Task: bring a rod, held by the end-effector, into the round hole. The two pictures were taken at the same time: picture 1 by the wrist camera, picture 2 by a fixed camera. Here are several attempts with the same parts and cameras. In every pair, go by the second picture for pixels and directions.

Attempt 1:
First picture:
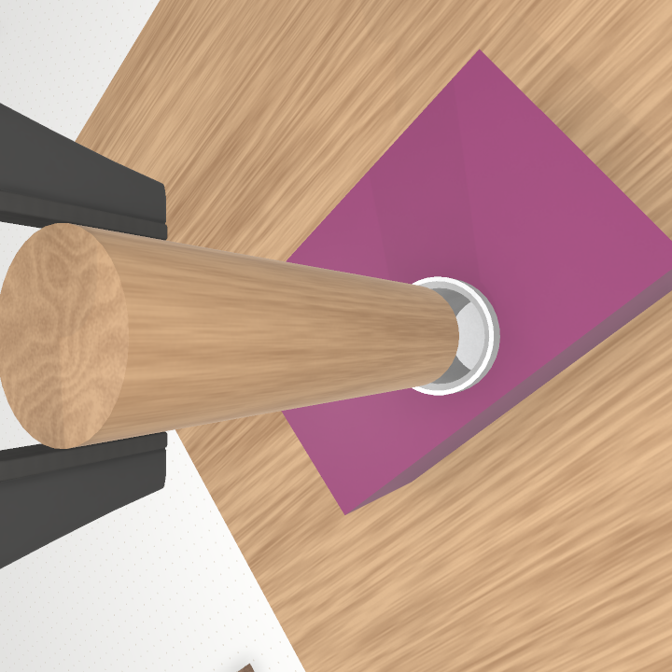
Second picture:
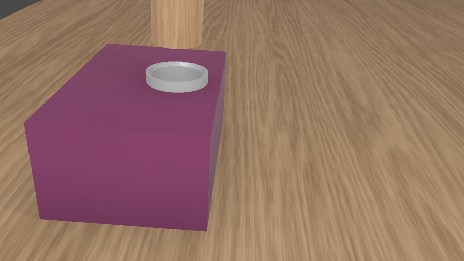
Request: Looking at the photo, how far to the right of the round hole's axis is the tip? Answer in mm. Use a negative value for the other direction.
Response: 0.0
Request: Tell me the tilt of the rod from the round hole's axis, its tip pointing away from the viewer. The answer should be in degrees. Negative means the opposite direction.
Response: 0

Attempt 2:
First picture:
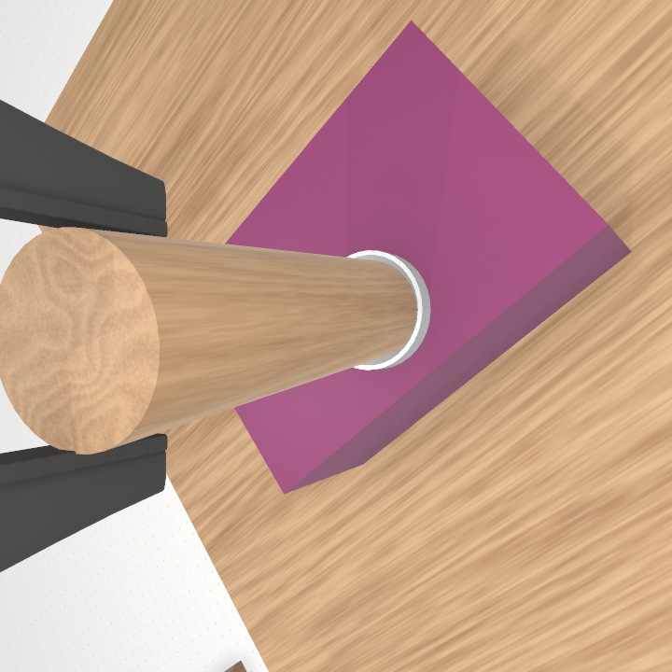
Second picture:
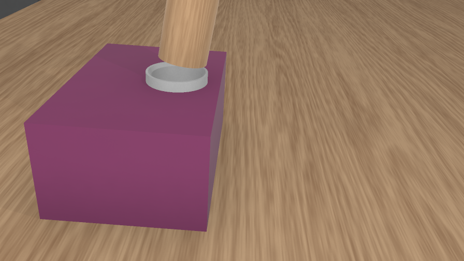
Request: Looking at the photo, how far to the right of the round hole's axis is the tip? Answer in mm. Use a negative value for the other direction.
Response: 3.3
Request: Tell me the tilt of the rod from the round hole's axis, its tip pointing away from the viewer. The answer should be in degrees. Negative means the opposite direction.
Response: -2

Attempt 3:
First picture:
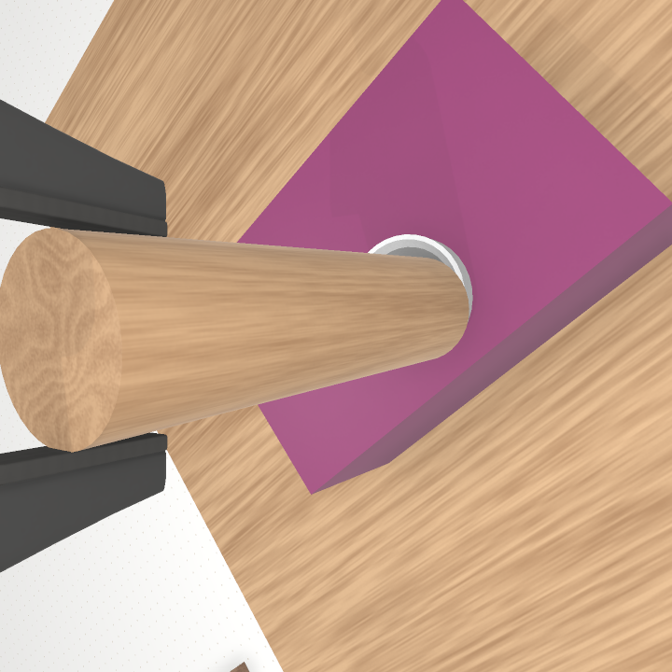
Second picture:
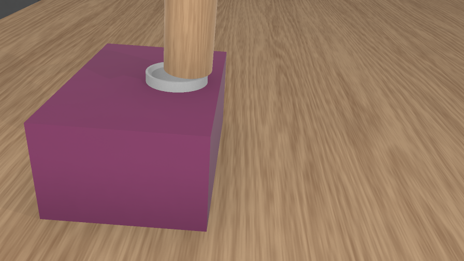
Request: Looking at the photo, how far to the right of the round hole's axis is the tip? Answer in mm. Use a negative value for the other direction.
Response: 6.5
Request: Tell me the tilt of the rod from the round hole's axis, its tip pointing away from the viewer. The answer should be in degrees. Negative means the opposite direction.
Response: 5

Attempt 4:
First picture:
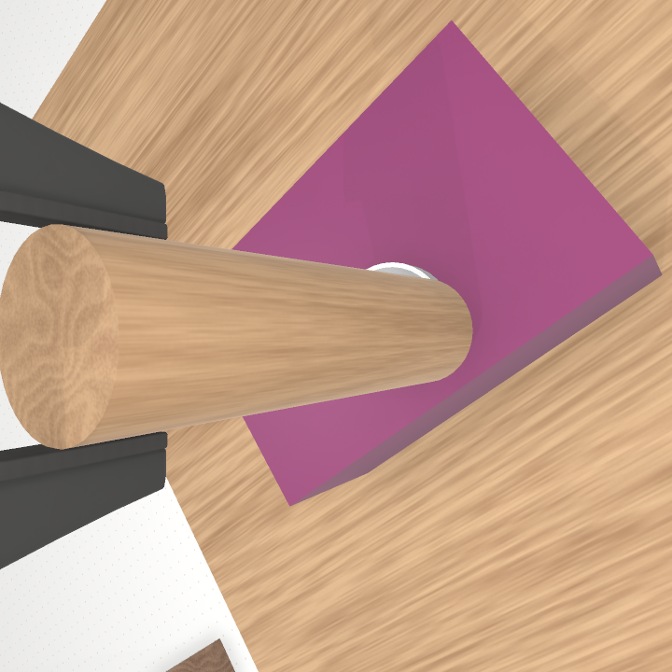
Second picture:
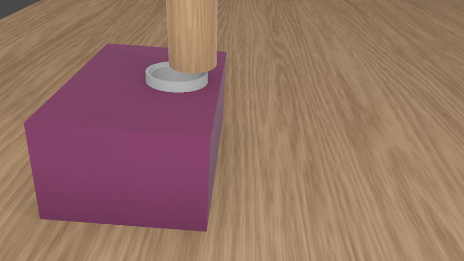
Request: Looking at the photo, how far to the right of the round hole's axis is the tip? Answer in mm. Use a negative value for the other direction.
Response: 9.4
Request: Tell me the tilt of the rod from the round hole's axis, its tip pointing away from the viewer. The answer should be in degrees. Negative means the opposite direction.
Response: 3

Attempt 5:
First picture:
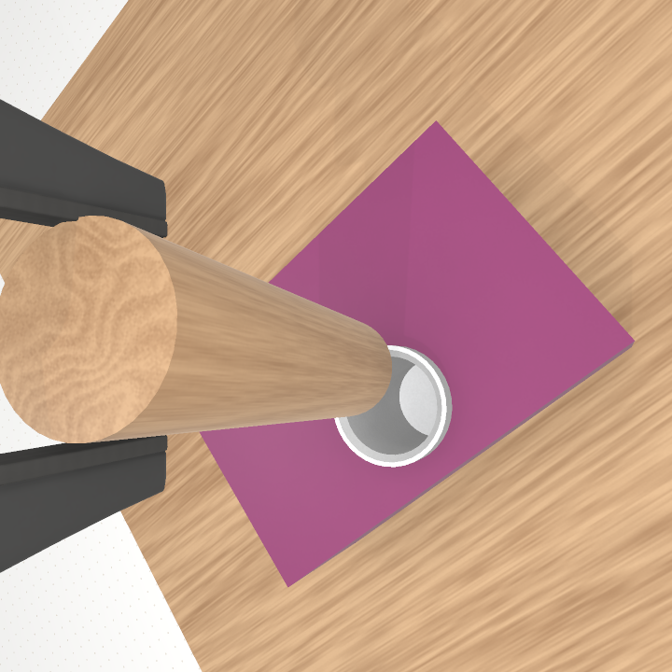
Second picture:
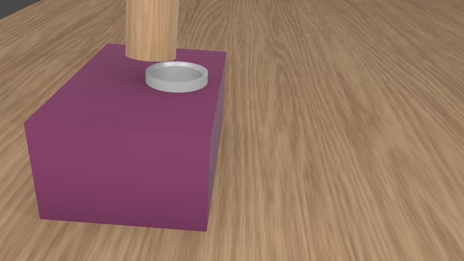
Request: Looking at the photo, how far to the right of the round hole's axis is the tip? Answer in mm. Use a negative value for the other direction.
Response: -15.3
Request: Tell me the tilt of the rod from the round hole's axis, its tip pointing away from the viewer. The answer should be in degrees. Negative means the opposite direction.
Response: -7

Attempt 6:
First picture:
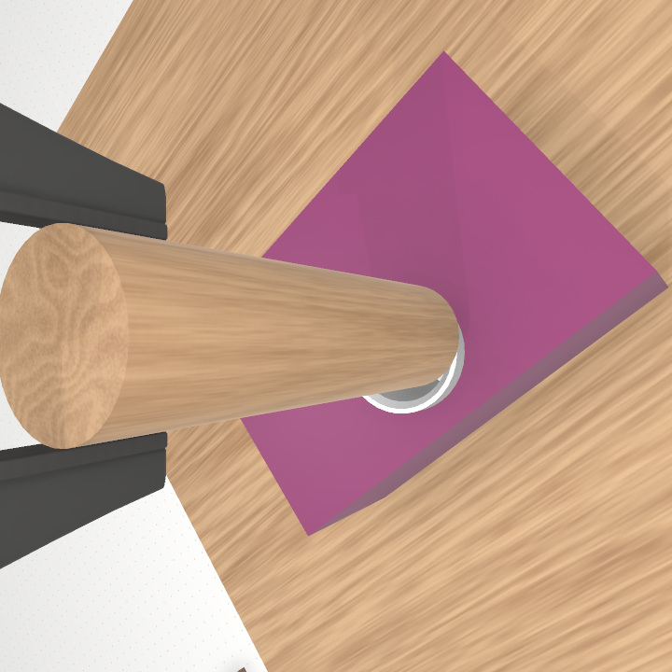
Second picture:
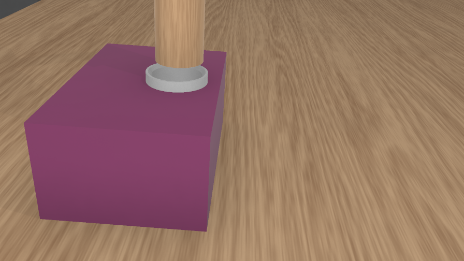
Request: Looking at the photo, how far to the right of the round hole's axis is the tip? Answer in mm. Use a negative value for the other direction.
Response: 1.5
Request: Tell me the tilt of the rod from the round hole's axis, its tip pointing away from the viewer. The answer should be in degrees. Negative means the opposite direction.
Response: 0
